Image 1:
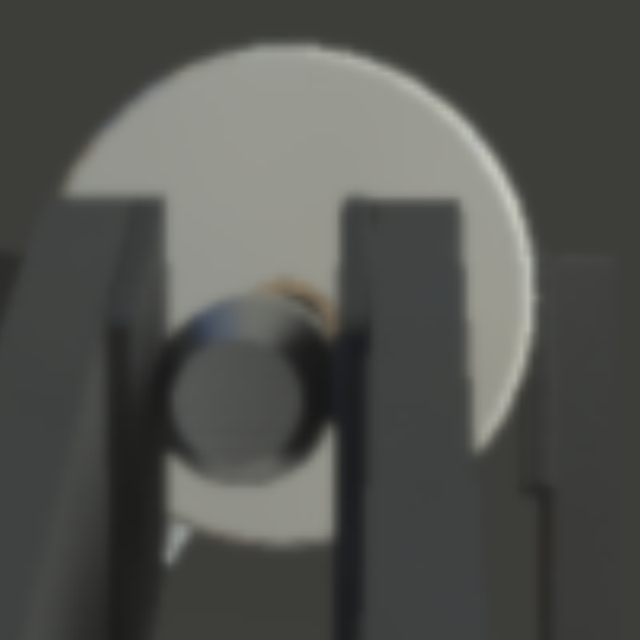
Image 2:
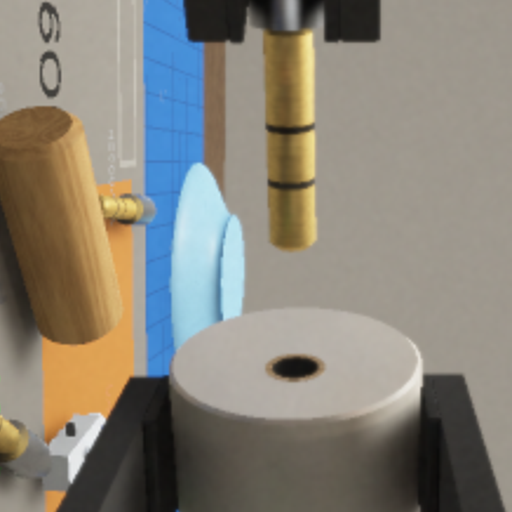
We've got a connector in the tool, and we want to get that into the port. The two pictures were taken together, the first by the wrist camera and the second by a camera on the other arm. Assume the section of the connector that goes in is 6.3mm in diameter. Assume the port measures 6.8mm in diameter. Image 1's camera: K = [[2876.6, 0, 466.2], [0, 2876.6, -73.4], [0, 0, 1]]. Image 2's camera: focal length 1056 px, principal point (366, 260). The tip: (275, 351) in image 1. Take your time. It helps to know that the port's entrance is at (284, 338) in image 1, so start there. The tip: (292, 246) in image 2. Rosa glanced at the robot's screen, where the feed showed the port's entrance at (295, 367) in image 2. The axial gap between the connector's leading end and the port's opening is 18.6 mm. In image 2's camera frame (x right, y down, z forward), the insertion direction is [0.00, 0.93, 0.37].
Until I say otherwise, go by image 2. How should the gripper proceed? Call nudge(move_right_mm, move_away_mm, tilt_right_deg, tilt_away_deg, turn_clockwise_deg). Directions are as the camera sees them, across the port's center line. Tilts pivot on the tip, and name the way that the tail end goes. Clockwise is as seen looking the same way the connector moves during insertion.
nudge(0.0, 0.0, 0, 0, 0)
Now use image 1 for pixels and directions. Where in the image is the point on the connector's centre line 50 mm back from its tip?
(239, 398)
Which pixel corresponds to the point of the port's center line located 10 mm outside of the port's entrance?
(280, 345)
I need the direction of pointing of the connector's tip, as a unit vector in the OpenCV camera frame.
[-0.03, 0.10, 0.99]
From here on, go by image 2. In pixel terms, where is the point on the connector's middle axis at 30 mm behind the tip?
(287, 24)
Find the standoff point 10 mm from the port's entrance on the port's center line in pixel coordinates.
(293, 303)
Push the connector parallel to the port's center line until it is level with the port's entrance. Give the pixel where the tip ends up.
(295, 367)
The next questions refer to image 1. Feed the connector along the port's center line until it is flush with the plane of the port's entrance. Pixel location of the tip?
(285, 338)
